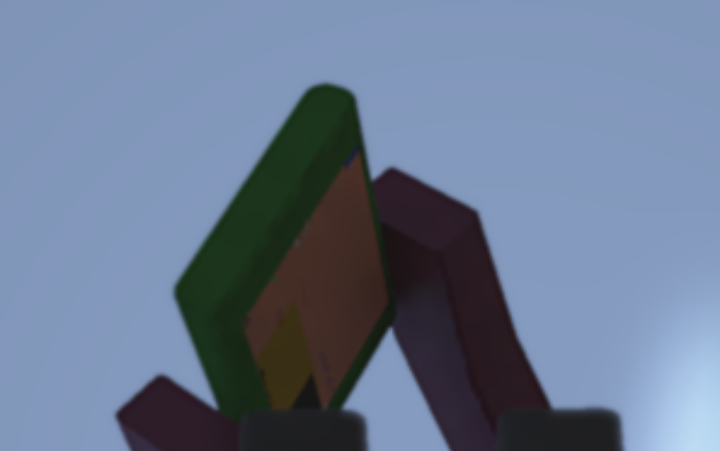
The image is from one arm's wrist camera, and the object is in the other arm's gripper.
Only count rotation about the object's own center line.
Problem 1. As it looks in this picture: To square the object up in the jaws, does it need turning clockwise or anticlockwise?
Clockwise
